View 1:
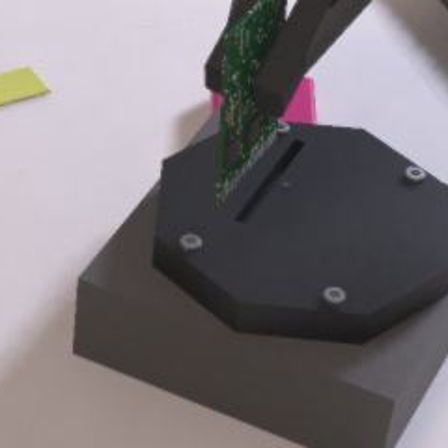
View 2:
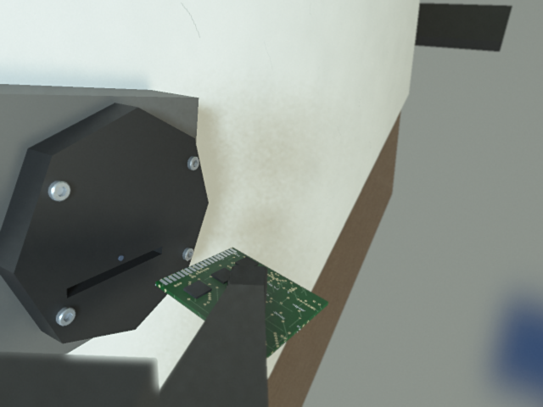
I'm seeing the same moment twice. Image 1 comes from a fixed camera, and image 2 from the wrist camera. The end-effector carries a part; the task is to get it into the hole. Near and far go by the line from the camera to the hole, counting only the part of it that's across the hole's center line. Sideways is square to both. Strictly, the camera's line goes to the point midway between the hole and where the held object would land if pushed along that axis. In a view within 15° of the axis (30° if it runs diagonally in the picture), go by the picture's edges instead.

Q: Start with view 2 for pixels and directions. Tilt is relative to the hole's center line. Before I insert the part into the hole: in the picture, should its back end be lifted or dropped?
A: Lifted
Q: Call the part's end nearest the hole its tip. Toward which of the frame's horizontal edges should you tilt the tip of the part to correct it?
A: Toward the bottom edge
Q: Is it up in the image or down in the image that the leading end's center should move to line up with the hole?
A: down
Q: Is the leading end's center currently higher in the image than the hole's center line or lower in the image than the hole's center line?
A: higher
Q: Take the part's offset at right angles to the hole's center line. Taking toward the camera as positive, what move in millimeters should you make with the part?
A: 18.0 mm
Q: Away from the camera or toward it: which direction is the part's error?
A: Away from the camera.
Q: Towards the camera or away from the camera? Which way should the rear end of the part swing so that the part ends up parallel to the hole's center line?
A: away
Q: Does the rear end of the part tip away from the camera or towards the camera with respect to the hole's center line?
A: towards
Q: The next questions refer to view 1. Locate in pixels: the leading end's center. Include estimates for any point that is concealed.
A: (246, 169)
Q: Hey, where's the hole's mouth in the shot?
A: (270, 180)
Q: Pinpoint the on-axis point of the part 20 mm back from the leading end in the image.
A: (251, 105)
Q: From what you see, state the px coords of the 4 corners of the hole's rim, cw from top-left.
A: (295, 138), (306, 142), (245, 224), (233, 219)
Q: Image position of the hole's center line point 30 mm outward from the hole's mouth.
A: (283, 96)
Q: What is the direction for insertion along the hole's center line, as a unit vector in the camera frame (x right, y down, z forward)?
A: [-0.03, 0.74, 0.67]
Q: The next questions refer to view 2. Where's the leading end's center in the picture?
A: (197, 263)
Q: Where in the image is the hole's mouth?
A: (120, 269)
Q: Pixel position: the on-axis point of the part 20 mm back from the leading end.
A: (234, 287)
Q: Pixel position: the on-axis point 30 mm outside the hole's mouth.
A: (183, 296)
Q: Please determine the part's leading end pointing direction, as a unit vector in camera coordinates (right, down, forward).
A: [-0.79, -0.37, 0.48]
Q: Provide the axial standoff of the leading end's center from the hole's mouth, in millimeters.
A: 18.8 mm
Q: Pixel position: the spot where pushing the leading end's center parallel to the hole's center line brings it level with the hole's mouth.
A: (162, 250)
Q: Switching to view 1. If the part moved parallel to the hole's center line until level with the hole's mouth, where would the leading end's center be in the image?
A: (239, 221)
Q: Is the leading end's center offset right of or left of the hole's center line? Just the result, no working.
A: left
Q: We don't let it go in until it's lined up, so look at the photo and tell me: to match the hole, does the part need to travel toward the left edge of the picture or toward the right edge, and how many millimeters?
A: Toward the right edge, 7.2 mm
